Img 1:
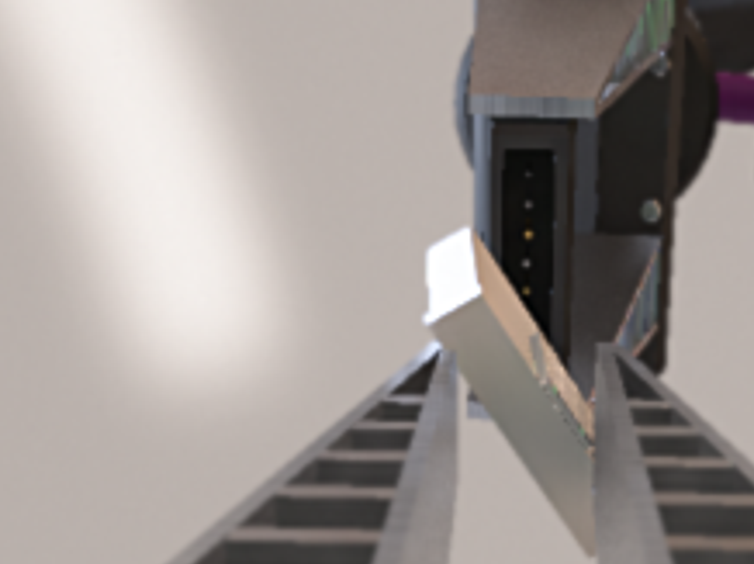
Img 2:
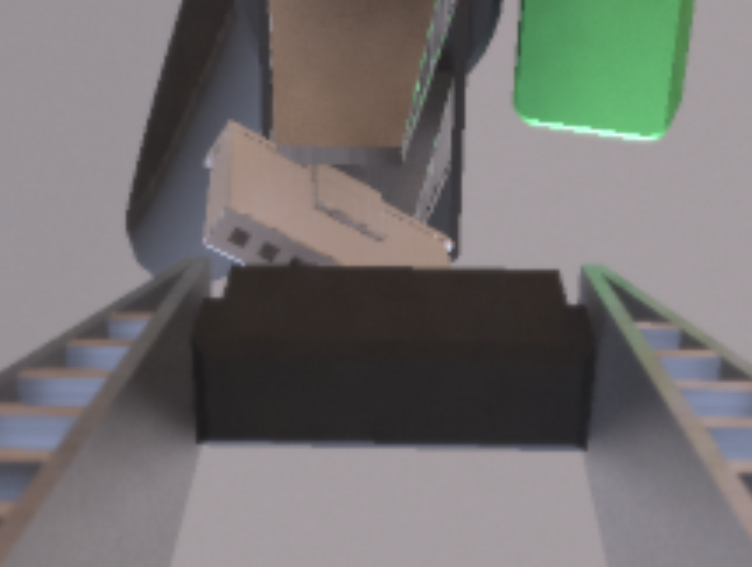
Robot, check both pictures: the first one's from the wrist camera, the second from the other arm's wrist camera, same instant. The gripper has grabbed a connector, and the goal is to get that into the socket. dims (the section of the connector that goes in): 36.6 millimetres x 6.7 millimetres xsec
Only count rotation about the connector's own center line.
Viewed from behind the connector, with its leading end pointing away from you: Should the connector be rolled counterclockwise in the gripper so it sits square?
No
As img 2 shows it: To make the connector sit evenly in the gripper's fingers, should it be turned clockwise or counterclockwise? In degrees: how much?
31 degrees counterclockwise
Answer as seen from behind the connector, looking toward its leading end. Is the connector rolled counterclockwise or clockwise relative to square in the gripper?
Counterclockwise
